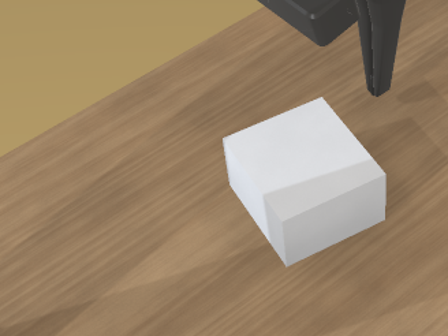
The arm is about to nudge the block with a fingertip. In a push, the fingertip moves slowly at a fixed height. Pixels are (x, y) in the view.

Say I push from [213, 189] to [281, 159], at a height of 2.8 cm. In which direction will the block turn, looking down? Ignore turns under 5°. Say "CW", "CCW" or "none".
CW

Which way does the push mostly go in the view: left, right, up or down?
right
